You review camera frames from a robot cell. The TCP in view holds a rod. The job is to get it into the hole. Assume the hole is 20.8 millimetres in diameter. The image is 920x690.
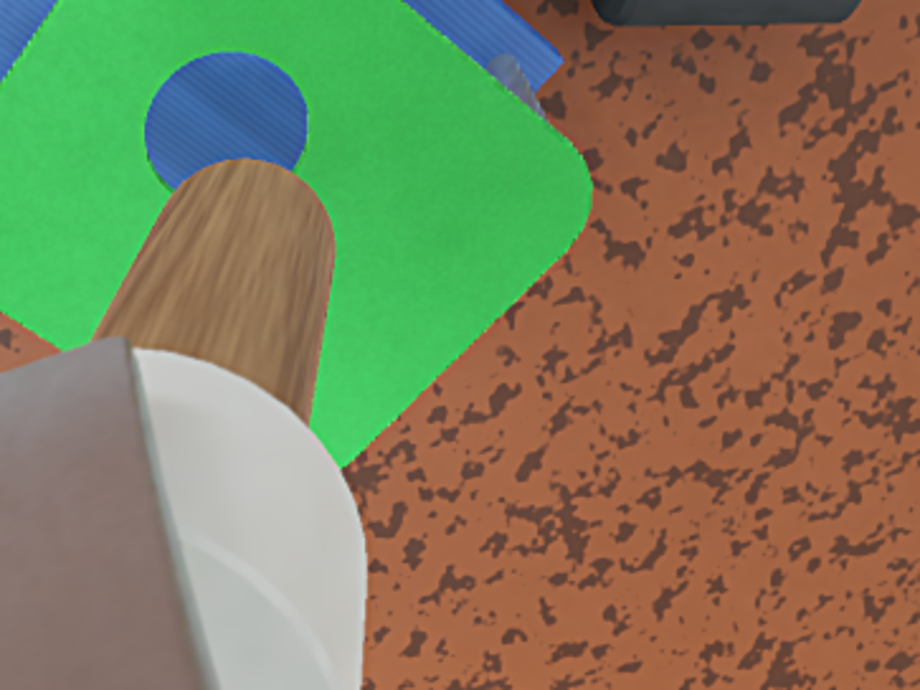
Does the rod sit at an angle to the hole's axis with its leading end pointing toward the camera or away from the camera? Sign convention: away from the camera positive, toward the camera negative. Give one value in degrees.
12.3
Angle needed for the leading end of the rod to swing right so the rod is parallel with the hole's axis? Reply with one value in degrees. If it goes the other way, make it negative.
-7.5
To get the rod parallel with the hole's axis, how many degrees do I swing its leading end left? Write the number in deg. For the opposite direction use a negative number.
7.5
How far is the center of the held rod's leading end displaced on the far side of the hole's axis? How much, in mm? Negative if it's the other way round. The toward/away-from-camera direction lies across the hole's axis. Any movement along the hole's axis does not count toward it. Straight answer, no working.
1.0
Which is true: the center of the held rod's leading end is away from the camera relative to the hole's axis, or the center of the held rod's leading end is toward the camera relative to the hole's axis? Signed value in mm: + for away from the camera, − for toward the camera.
1.0
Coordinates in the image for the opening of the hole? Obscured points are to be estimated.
[226, 134]
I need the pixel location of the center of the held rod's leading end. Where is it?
[243, 252]
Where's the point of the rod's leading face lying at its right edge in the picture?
[335, 242]
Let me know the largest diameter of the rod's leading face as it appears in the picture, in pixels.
183 px
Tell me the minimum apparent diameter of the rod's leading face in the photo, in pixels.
179 px
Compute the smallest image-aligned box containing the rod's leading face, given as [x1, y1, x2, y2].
[153, 158, 335, 339]
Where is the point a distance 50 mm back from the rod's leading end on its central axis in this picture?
[184, 424]
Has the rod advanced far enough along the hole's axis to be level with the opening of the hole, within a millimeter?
no
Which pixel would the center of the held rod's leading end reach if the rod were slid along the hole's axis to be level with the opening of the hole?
[230, 142]
